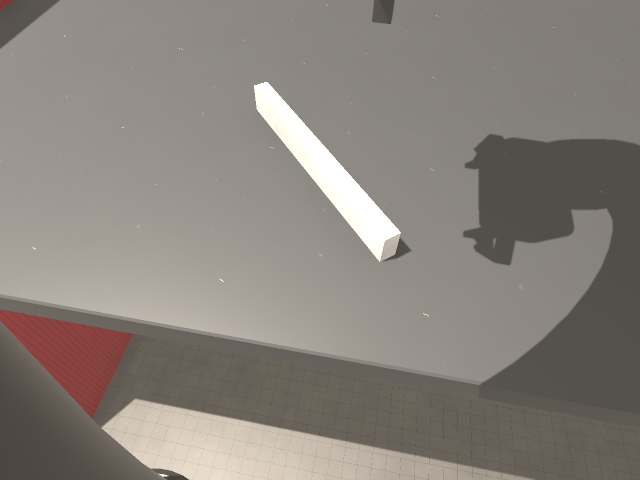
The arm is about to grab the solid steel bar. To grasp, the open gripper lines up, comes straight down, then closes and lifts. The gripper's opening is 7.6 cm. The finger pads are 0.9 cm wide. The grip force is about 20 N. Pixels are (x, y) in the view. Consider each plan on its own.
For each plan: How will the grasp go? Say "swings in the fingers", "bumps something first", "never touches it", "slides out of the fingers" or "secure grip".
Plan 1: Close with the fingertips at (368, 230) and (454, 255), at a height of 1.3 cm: bumps something first
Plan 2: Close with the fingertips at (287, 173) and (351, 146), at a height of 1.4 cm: secure grip
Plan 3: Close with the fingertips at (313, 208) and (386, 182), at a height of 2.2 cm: swings in the fingers
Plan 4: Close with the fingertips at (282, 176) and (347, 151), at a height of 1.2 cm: secure grip
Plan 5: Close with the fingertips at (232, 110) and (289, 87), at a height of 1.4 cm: swings in the fingers
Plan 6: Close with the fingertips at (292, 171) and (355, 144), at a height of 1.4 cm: secure grip
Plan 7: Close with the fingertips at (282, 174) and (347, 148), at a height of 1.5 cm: secure grip
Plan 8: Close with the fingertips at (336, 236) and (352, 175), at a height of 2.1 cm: swings in the fingers
